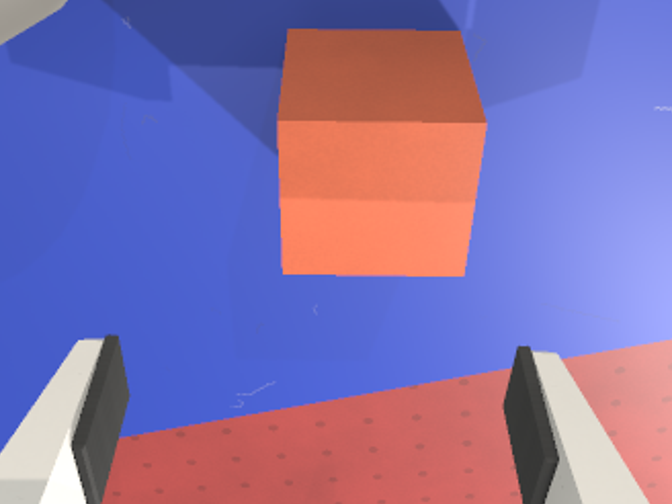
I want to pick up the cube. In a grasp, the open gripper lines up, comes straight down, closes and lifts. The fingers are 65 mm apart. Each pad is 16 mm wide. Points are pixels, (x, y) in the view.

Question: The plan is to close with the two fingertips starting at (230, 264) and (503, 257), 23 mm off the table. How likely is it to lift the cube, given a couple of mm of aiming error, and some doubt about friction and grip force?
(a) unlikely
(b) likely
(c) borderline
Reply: a
